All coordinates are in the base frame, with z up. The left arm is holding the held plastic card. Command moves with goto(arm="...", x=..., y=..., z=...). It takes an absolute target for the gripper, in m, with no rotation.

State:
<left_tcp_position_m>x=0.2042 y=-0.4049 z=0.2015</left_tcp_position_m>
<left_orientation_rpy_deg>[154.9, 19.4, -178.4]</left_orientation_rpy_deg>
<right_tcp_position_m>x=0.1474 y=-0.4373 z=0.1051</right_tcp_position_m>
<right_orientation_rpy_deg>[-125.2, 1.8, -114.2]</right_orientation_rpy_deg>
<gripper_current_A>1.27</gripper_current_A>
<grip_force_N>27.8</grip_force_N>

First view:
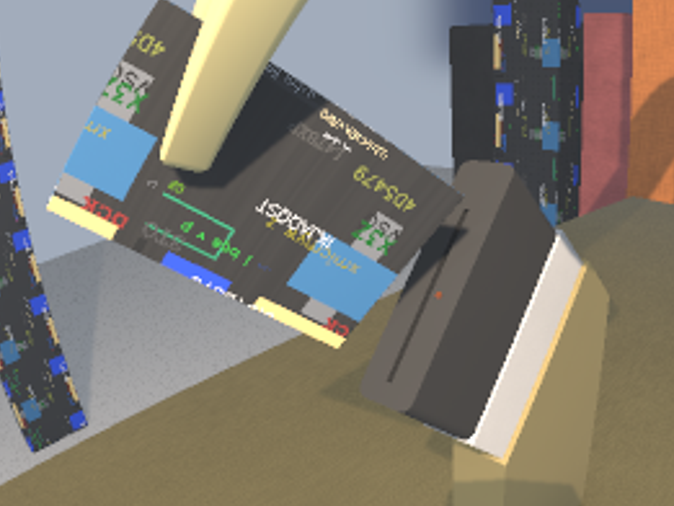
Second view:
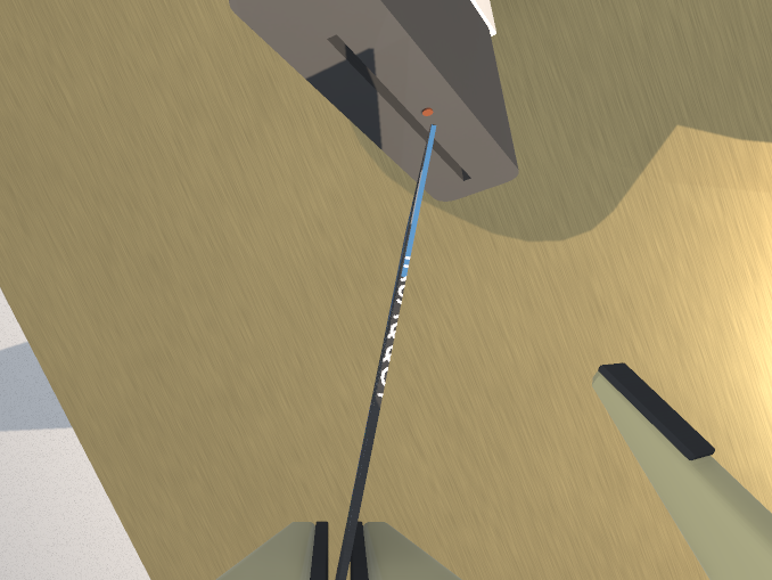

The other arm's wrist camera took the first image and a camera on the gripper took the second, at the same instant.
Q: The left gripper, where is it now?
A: x=0.2042 y=-0.4049 z=0.2015
